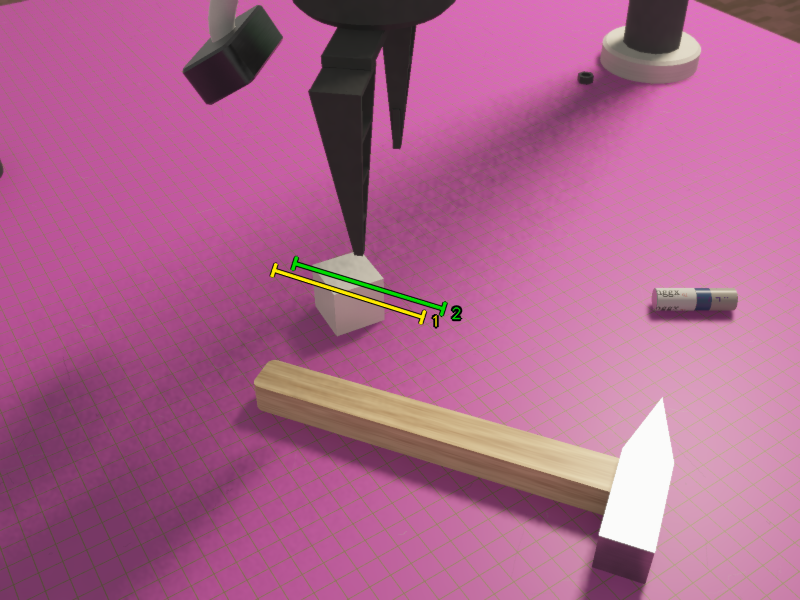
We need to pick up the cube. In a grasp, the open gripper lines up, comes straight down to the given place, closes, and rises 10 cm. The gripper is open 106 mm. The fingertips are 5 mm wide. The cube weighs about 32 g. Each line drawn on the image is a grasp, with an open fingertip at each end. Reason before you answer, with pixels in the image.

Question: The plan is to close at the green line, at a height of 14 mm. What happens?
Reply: Open fingertips: (294, 263) and (443, 308)
Way in: clear.
The fingers overlap it by 19 mm from their tips.
They meet a corner or a slope.
That's too steep for friction to hold.
Answer: It slips out as the fingers close.
